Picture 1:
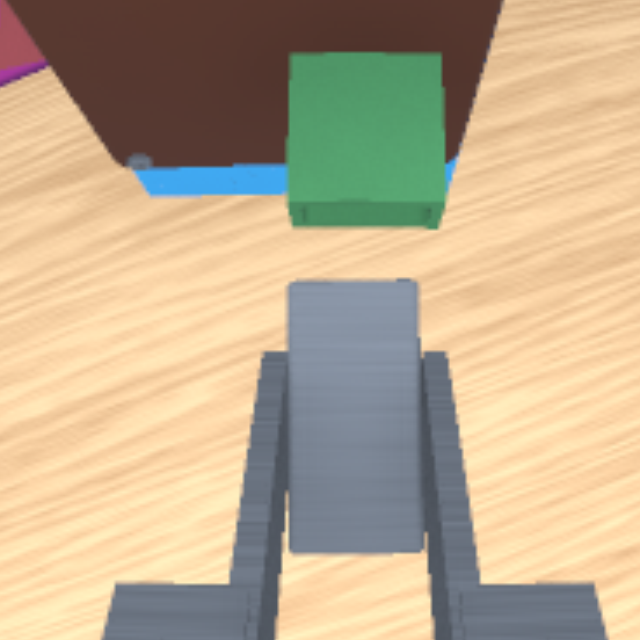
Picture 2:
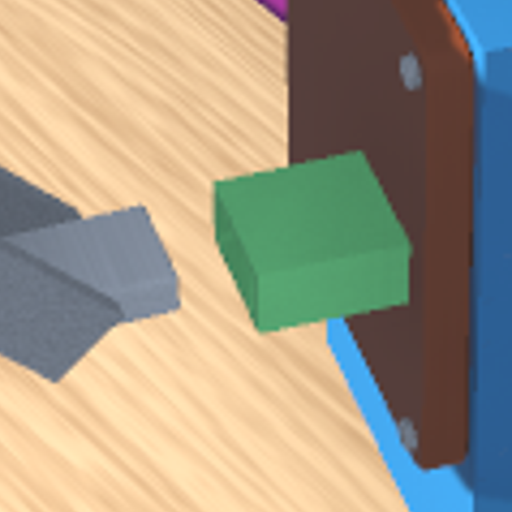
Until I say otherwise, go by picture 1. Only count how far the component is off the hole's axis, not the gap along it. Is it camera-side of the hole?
Yes.
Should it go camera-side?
No.
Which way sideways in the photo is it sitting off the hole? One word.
left
